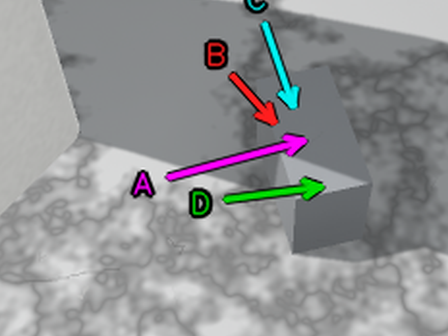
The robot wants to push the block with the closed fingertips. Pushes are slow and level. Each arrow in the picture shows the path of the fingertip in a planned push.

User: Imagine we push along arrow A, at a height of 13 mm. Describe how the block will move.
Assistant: It slides, and turns clockwise by about 45° (seen from above).
